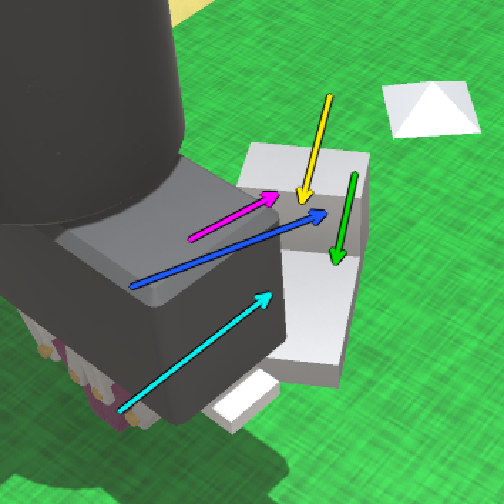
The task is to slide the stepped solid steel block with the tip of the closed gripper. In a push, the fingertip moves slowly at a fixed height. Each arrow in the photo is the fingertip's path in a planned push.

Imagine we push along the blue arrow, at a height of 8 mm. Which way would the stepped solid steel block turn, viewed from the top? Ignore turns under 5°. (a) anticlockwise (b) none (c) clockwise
c
